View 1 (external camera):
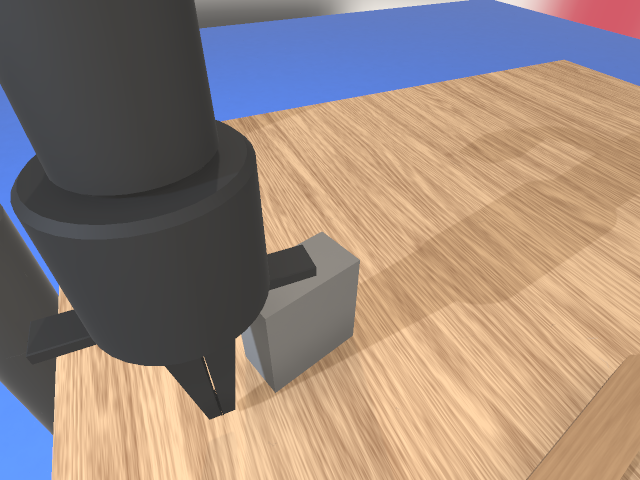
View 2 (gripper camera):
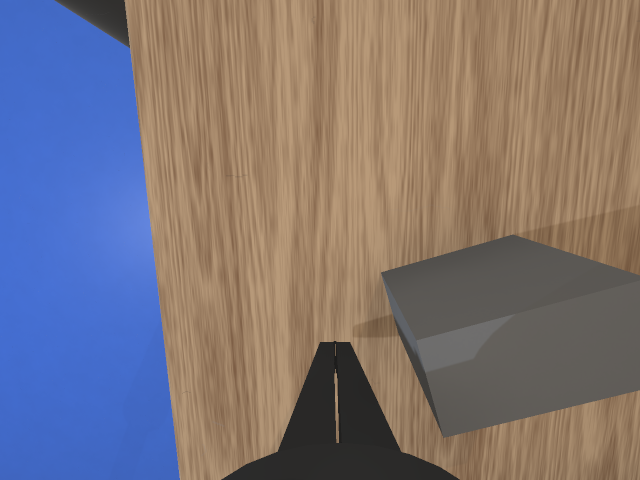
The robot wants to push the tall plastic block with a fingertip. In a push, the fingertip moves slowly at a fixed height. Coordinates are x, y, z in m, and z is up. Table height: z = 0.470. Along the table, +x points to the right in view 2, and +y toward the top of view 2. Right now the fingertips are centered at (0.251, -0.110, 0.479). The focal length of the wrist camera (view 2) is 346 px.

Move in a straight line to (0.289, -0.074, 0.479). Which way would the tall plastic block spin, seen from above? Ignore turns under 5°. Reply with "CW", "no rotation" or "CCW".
CW
